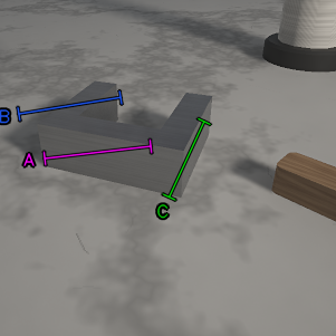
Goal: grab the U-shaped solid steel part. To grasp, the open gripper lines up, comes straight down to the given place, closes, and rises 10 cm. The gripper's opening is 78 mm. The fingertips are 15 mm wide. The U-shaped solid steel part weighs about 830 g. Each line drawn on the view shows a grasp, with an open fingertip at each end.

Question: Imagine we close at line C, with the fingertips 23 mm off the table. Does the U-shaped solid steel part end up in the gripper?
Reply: No
